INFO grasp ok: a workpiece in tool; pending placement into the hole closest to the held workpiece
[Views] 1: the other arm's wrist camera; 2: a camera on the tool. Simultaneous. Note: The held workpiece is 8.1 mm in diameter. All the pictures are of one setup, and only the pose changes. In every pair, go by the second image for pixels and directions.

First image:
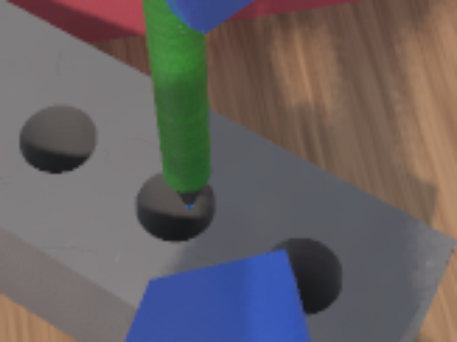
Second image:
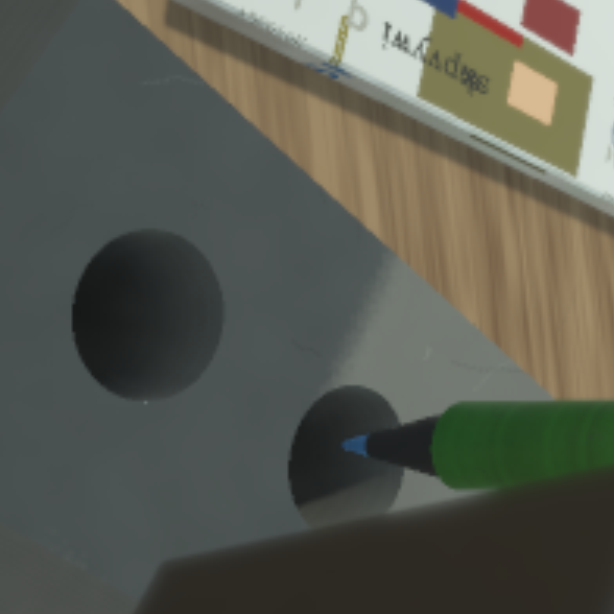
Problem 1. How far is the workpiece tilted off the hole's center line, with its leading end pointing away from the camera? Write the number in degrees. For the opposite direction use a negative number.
0
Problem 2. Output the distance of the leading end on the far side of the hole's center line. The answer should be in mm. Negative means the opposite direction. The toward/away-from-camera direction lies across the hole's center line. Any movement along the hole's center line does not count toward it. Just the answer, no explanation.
-2.9
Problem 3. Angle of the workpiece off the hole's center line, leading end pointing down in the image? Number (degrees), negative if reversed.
0
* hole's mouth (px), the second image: [349, 461]
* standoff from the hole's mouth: 2.3 mm

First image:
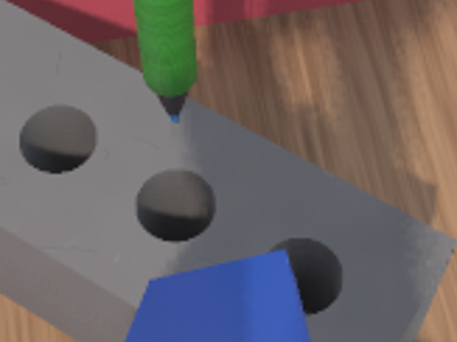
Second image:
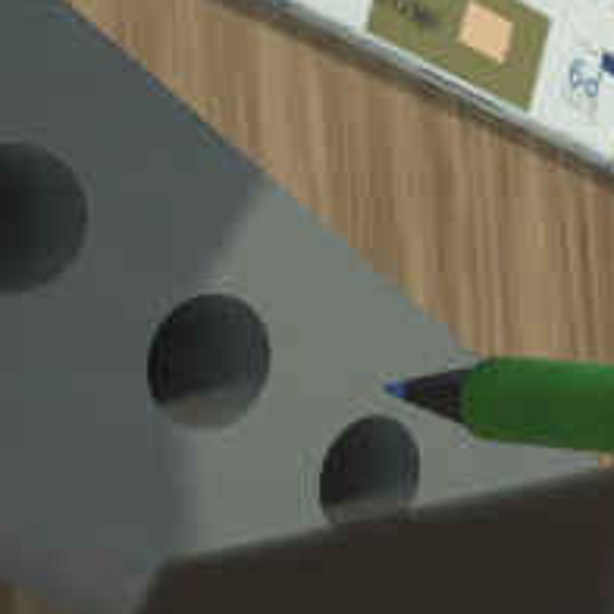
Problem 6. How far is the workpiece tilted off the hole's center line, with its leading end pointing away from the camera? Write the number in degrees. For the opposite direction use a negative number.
0
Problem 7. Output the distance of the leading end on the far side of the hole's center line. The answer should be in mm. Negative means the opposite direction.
-1.1
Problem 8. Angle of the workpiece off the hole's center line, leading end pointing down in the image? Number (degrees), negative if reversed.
0
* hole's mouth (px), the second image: [211, 361]
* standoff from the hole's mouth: 28.4 mm
